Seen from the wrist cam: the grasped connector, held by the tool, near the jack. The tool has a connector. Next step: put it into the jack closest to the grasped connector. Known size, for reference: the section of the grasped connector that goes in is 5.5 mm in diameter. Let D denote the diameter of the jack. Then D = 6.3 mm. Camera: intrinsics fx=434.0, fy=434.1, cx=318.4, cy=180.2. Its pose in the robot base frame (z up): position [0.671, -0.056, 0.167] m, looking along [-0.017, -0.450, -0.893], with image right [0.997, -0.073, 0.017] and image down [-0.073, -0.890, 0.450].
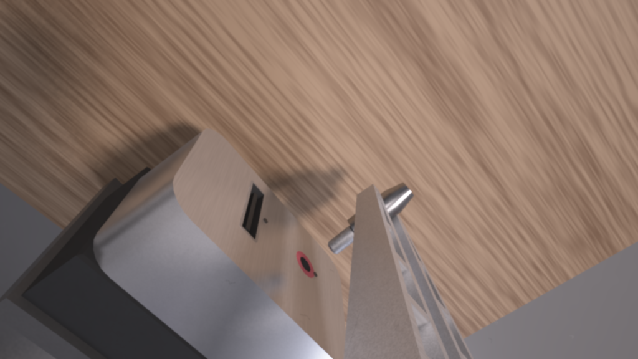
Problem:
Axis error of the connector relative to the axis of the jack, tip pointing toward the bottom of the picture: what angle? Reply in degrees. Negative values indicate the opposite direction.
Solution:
7
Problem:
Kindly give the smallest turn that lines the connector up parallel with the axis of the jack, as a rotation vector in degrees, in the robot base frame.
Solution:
[6, -9, -1]
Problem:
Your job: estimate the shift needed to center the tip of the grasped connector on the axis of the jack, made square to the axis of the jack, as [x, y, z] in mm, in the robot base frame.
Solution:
[-0.1, 0.2, 0.0]
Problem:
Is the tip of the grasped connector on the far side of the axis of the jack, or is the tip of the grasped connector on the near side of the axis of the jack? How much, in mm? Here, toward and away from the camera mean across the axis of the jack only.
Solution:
0 mm
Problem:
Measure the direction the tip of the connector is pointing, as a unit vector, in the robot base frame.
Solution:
[-0.82, -0.54, 0.19]
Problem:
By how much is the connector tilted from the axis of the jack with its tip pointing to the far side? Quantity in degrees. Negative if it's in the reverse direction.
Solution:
-8
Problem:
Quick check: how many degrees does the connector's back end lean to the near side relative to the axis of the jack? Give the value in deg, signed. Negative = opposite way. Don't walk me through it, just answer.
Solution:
-8
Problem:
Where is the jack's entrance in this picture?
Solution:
(305, 264)
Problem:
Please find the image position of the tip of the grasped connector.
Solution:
(331, 249)
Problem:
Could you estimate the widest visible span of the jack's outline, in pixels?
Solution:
17 px
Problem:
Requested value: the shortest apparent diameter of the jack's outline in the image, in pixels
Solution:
6 px
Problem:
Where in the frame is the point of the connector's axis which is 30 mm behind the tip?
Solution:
(397, 197)
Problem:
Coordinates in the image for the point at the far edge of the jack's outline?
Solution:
(308, 262)
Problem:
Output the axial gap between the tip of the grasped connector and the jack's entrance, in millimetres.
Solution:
11 mm
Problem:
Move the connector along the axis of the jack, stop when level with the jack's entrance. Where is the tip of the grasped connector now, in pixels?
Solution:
(305, 264)
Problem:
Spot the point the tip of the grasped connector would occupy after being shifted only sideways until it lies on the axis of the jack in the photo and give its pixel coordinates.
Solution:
(330, 248)
